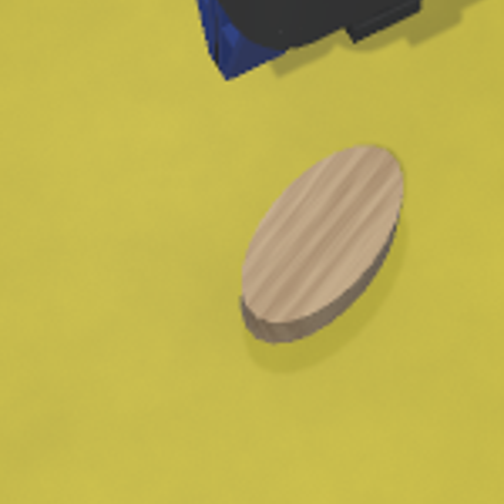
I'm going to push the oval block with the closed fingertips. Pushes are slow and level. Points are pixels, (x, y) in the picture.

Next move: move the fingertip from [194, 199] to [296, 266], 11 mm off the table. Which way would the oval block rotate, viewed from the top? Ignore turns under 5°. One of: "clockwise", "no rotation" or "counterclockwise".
counterclockwise
